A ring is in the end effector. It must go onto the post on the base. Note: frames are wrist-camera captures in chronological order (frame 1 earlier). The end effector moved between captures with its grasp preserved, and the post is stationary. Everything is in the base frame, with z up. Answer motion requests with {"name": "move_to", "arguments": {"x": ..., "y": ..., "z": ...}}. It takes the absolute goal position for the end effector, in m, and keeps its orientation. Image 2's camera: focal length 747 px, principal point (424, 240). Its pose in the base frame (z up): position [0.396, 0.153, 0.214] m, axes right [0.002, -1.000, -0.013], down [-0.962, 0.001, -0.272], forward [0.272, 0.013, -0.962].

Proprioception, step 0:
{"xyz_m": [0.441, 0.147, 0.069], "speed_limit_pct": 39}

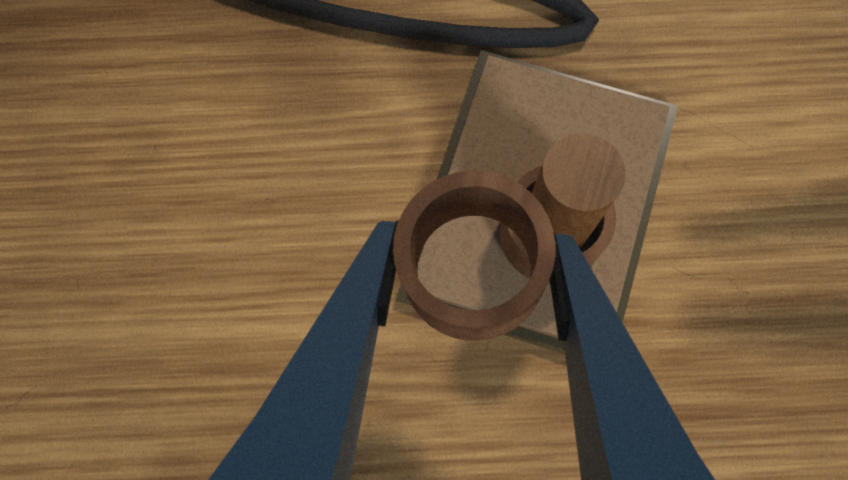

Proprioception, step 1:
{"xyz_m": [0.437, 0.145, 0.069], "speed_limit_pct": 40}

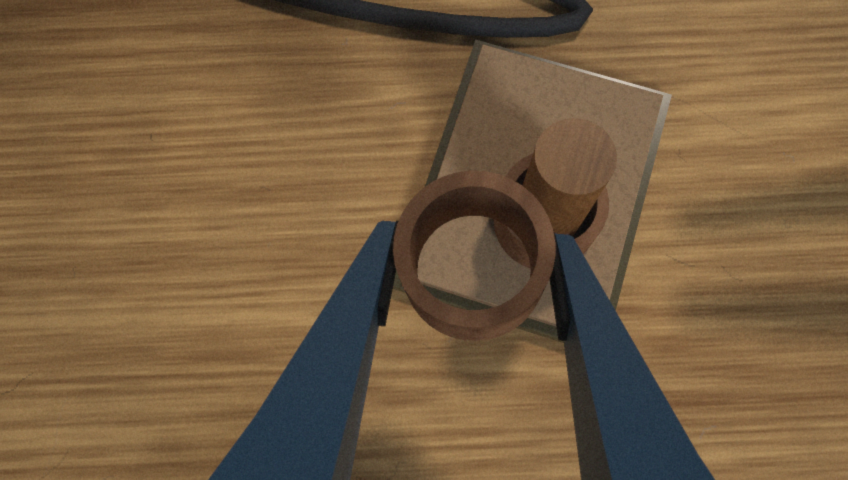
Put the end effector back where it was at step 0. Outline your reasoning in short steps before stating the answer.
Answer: Now at [0.437, 0.145, 0.069]
Move by [0.004, 0.002, 0.000]
x: 0.437 + 0.004 = 0.441
y: 0.145 + 0.002 = 0.147
z: 0.069 + 0.000 = 0.069
So: {"name": "move_to", "arguments": {"x": 0.441, "y": 0.147, "z": 0.069}}

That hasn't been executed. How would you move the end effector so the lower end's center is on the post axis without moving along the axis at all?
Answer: {"name": "move_to", "arguments": {"x": 0.465, "y": 0.121, "z": 0.069}}

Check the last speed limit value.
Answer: 40%

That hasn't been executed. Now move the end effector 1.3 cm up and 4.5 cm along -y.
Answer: {"name": "move_to", "arguments": {"x": 0.437, "y": 0.100, "z": 0.082}}
